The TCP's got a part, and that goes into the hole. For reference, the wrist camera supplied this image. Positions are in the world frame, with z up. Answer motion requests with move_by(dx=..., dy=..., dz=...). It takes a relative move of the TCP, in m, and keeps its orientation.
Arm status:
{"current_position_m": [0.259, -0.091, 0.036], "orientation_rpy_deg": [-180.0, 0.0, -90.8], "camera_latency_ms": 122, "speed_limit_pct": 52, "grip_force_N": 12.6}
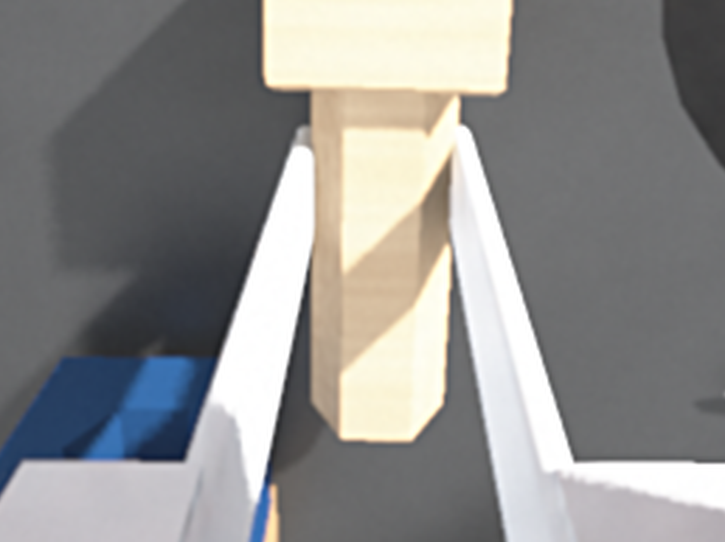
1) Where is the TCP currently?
[0.259, -0.091, 0.036]
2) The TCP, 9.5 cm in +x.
move_by(dx=0.095, dy=0.000, dz=0.000)
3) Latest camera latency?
122 ms
